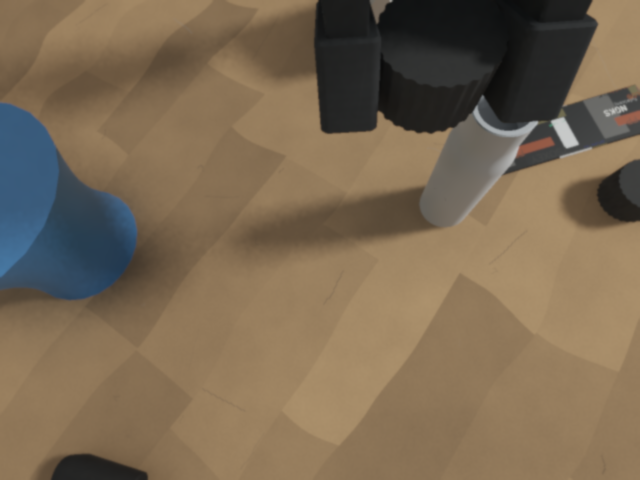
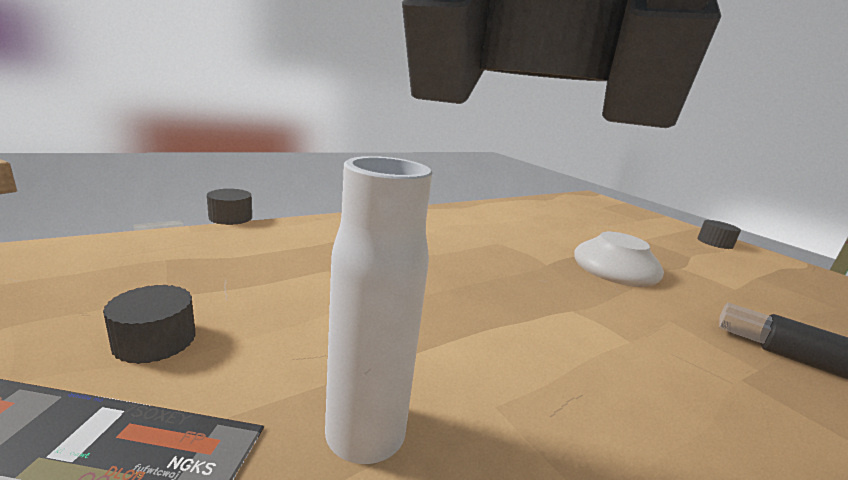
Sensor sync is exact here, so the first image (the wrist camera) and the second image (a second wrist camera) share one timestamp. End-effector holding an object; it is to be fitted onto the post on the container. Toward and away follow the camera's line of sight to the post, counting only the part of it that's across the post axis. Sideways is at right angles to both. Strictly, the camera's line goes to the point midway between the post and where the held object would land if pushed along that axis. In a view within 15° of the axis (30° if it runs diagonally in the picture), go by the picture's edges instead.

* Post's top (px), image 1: (506, 106)
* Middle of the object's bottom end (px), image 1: (424, 86)
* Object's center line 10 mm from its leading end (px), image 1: (436, 46)
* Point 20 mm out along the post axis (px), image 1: (546, 43)
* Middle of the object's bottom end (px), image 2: (542, 75)
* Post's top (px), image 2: (388, 165)
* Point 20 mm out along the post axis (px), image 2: (398, 51)
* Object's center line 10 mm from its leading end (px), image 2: (554, 9)
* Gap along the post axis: 19.1 mm
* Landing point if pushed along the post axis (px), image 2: (519, 183)
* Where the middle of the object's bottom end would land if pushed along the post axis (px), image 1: (410, 137)

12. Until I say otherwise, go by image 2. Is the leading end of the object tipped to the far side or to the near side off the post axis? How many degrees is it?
1 degree to the near side

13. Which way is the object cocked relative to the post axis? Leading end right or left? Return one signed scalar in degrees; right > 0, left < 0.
1

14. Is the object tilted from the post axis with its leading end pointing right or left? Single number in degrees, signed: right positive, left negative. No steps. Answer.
1
